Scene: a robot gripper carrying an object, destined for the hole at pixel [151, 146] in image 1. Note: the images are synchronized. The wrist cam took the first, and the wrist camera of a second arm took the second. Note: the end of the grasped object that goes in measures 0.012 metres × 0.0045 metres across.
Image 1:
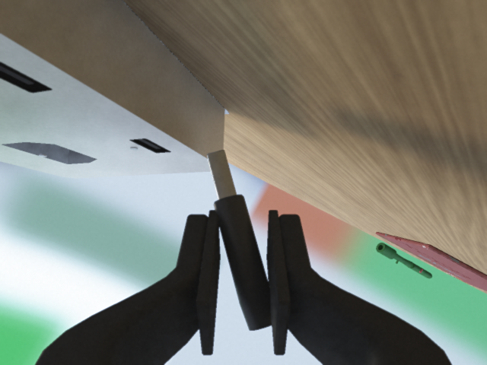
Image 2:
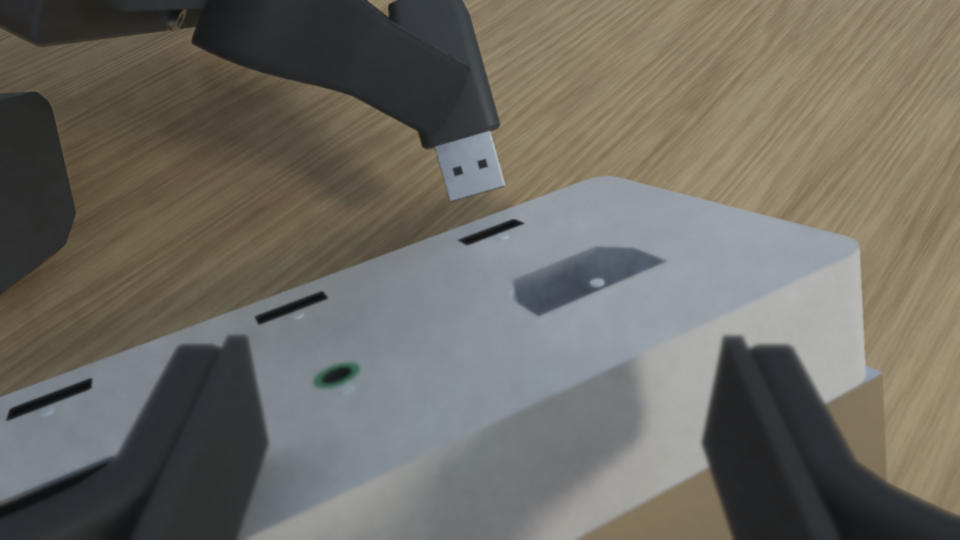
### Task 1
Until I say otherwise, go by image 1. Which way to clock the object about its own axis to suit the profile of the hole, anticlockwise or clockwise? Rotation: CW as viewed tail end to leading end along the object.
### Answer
Anticlockwise
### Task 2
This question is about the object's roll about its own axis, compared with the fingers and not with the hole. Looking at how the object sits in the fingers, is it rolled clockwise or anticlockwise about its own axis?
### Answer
Clockwise
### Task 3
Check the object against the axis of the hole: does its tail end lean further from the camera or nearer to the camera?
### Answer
Nearer
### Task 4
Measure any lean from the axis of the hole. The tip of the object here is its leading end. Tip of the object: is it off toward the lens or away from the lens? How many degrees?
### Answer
Away from the lens, 5°
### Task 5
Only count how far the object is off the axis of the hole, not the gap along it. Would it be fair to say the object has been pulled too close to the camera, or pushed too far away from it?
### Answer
pulled
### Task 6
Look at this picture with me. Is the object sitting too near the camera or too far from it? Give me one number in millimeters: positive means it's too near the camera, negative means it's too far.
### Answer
+3.2 mm
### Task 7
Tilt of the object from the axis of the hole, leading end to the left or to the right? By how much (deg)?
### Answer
16° left
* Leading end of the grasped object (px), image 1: (216, 158)
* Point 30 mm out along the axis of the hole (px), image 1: (142, 263)
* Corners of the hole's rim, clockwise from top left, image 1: (128, 139), (145, 138), (172, 152), (156, 153)
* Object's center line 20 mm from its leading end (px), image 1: (236, 232)
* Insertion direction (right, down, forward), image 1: [0.02, -0.98, 0.19]
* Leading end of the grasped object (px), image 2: (477, 194)
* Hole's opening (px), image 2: (491, 231)
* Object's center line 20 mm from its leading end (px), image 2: (451, 101)
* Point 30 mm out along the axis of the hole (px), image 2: (453, 74)
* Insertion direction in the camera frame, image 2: [0.22, 0.90, 0.37]
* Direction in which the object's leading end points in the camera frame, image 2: [0.27, 0.96, 0.08]
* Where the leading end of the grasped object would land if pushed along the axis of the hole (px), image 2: (481, 207)
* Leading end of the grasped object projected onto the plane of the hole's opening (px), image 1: (216, 147)
